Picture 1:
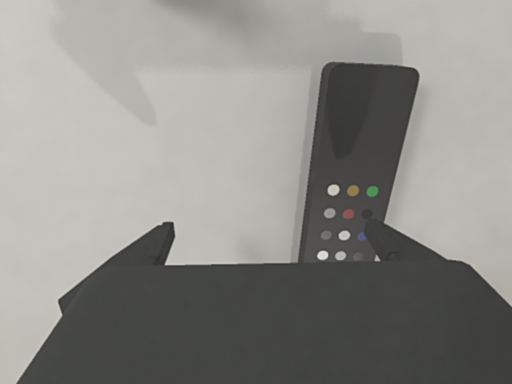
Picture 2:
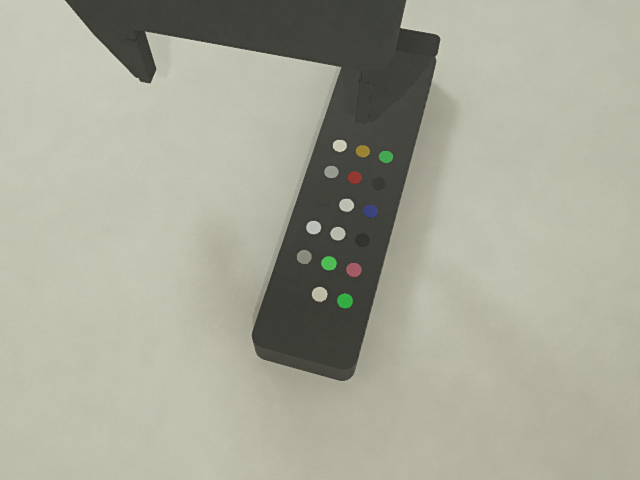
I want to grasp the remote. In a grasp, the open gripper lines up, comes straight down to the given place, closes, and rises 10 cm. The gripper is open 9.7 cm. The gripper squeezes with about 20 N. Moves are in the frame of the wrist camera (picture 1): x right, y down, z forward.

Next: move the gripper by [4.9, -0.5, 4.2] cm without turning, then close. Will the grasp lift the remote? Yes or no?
Yes

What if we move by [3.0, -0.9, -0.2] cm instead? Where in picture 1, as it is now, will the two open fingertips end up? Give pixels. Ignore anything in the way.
[233, 211] and [424, 208]

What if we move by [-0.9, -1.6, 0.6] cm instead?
[160, 198] and [344, 195]
